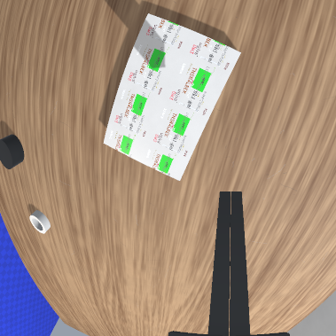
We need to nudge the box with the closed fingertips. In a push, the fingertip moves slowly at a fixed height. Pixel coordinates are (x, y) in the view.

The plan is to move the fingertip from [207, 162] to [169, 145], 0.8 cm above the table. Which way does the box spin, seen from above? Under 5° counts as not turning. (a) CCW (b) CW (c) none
b
